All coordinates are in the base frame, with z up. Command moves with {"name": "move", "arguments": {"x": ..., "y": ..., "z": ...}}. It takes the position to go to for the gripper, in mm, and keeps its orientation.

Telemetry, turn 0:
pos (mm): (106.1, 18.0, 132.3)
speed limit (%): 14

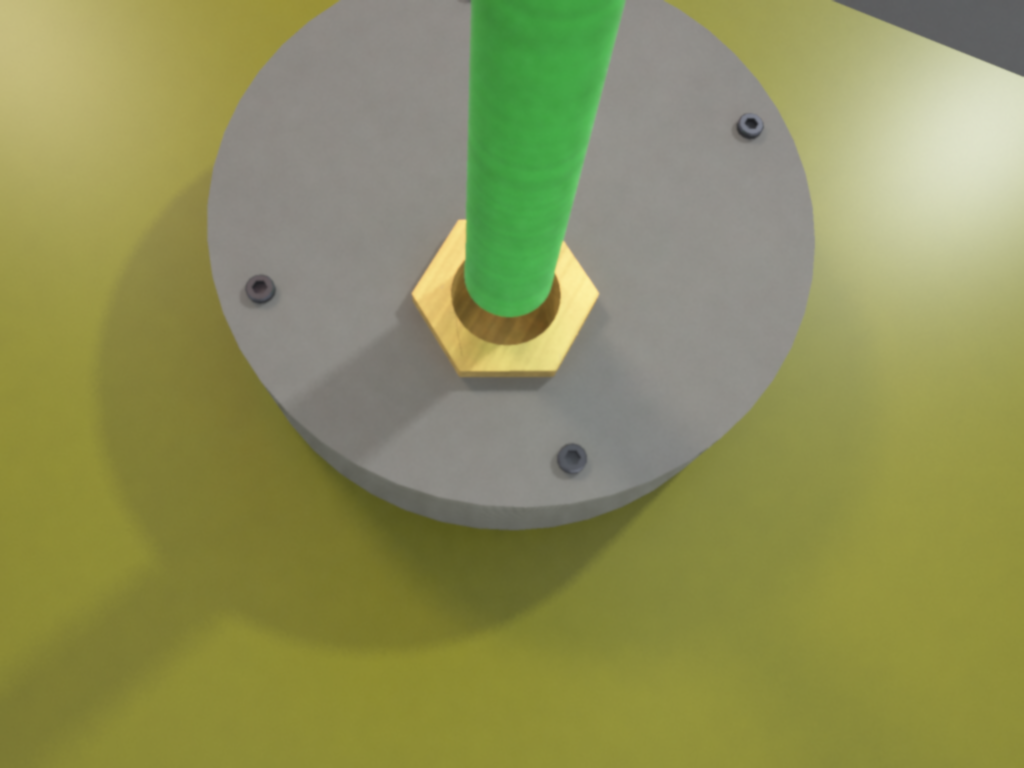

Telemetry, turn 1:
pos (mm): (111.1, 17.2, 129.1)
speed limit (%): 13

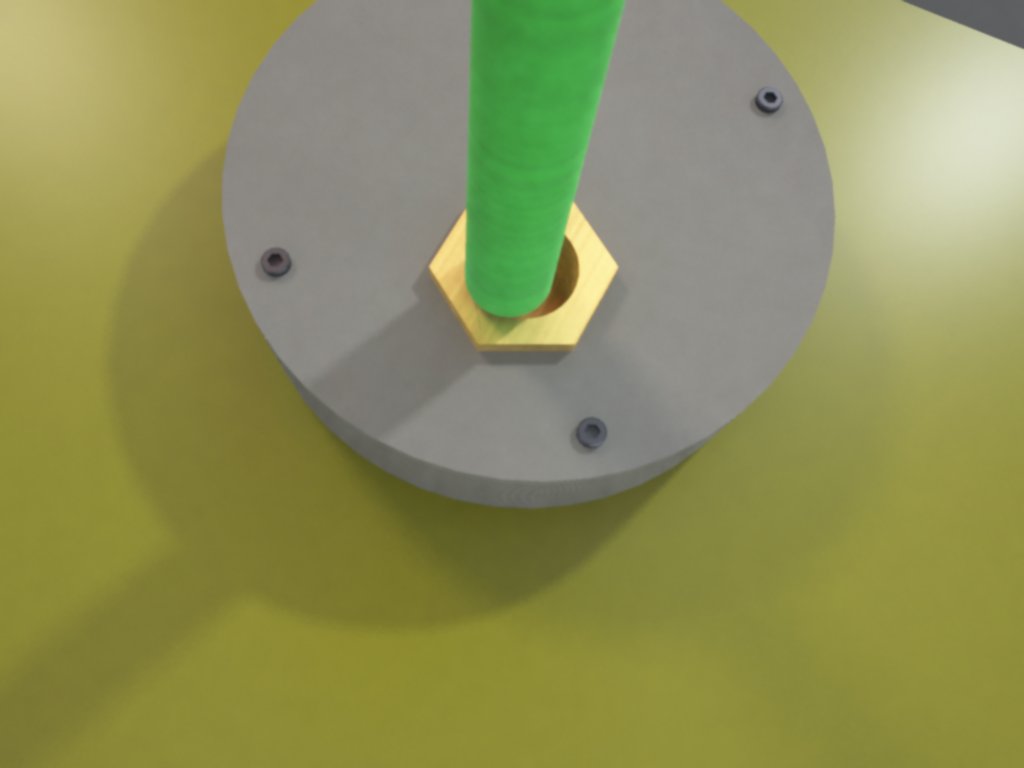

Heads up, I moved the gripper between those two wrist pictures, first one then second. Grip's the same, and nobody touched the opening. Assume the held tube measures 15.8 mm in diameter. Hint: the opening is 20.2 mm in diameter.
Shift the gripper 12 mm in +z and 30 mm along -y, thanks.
{"name": "move", "arguments": {"x": 111.1, "y": -12.8, "z": 141.1}}
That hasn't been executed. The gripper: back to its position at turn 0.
{"name": "move", "arguments": {"x": 106.1, "y": 18.0, "z": 132.3}}
